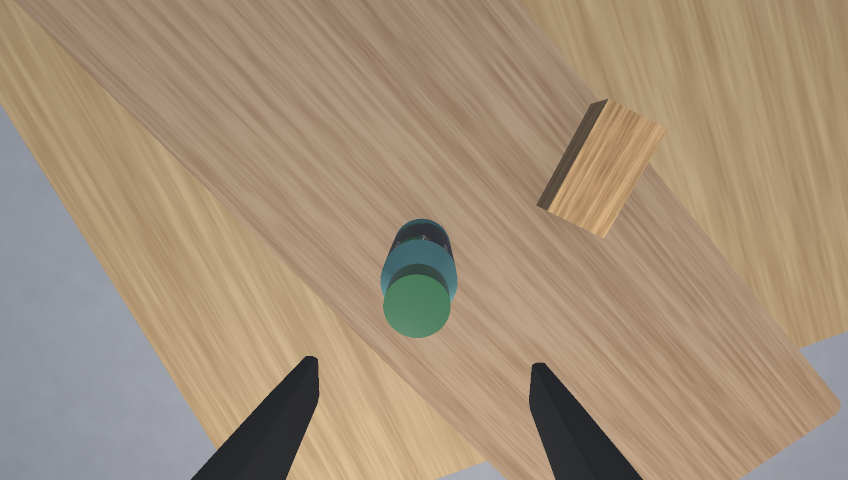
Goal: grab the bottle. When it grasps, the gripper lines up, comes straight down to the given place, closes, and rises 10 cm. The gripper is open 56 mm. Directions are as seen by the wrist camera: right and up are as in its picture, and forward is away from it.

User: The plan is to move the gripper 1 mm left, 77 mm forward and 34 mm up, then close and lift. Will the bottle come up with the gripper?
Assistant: No.

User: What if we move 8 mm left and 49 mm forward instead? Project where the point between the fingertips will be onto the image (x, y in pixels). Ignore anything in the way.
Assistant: (402, 336)

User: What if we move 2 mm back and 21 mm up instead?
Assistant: (424, 301)

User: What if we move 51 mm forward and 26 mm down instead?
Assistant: (424, 401)

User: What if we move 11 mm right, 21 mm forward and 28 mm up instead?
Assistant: (457, 267)

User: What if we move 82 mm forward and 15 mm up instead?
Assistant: (424, 288)

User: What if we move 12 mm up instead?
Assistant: (424, 334)

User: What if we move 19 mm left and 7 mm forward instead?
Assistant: (355, 372)

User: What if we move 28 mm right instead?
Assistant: (530, 380)
